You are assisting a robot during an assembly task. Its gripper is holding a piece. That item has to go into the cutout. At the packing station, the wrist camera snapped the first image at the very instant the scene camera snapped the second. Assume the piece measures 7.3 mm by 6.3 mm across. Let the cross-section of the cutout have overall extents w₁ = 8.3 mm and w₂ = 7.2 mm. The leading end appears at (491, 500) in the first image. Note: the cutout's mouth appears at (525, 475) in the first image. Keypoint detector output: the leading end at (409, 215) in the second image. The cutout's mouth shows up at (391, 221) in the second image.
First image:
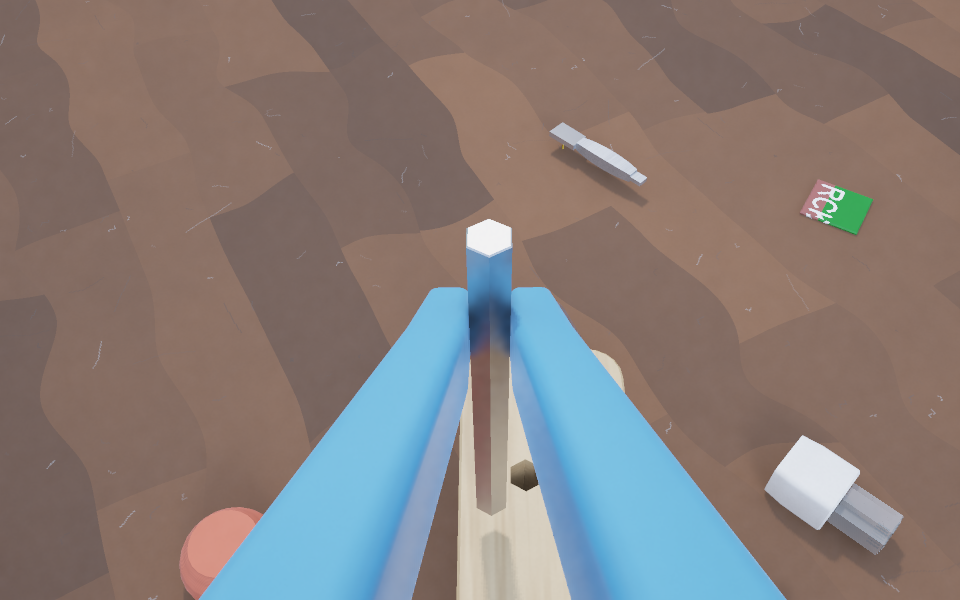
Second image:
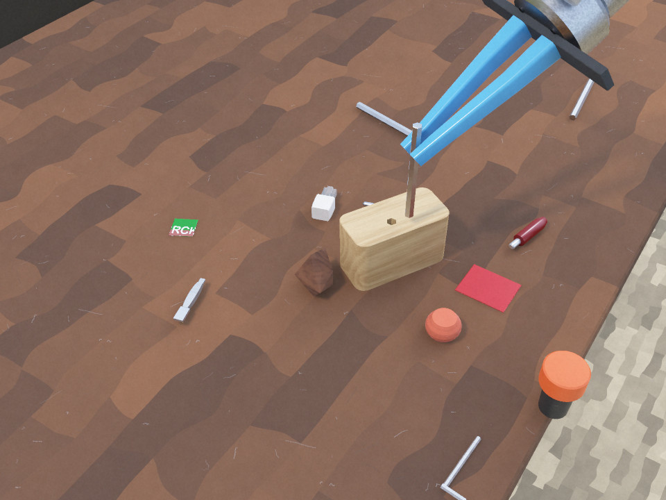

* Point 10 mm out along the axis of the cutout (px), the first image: (527, 454)
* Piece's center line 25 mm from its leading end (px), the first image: (490, 444)
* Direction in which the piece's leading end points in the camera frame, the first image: [0.01, 0.62, 0.78]
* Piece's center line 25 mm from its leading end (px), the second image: (411, 190)
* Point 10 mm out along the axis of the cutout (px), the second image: (392, 212)
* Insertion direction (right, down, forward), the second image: [0.02, 0.70, 0.71]
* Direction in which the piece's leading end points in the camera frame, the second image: [0.01, 0.70, 0.71]
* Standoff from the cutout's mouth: 8.9 mm
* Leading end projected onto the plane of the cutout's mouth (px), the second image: (408, 223)
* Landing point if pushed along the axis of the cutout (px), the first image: (491, 518)
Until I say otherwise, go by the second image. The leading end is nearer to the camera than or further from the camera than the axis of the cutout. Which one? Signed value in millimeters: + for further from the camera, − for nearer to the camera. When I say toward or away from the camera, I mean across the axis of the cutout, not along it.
-1.0
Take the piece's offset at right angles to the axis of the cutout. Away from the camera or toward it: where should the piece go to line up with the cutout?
Away from it
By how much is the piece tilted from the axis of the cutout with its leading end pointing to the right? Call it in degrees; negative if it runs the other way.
-1
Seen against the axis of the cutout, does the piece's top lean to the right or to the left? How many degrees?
1 degree right
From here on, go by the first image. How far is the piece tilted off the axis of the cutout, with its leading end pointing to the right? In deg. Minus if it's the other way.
0
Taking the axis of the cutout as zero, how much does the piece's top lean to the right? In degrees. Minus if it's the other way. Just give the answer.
0
